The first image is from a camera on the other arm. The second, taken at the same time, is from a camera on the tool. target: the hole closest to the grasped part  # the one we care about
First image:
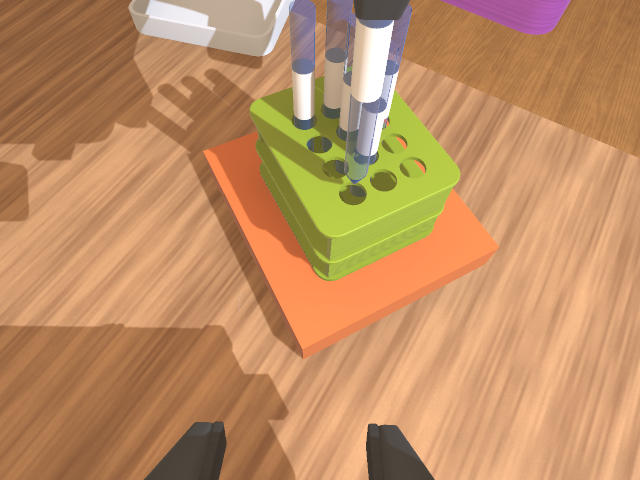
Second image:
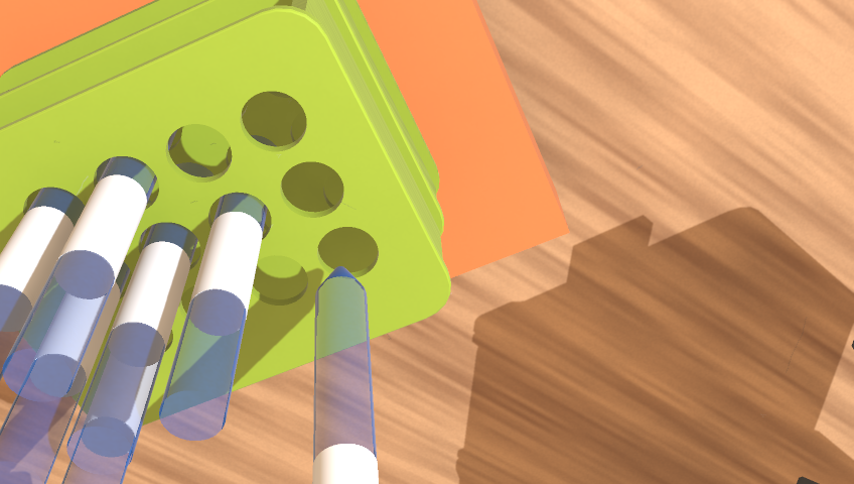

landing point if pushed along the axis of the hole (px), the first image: (353, 191)
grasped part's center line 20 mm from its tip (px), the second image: (342, 344)
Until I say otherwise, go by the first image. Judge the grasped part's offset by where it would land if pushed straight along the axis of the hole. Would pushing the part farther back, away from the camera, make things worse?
Yes
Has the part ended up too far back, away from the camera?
Yes
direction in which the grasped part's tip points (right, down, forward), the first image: [-0.01, 0.42, 0.91]
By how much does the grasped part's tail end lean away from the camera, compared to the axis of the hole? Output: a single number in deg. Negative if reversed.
-3
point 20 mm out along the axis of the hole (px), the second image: (344, 319)
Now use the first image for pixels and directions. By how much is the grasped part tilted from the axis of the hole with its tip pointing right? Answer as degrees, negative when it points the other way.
1
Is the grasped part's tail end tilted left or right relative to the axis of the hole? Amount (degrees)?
1° left
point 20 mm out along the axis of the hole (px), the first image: (357, 160)
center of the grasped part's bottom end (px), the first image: (354, 181)
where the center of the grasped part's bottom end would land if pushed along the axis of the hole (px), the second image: (341, 252)
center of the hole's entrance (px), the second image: (347, 253)
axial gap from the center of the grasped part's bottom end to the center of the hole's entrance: 6.2 mm
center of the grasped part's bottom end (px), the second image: (340, 271)
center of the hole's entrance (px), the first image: (352, 193)
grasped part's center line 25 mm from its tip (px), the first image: (359, 138)
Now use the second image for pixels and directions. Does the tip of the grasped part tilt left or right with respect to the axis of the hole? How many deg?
3° left
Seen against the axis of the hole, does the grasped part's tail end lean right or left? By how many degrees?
3° right
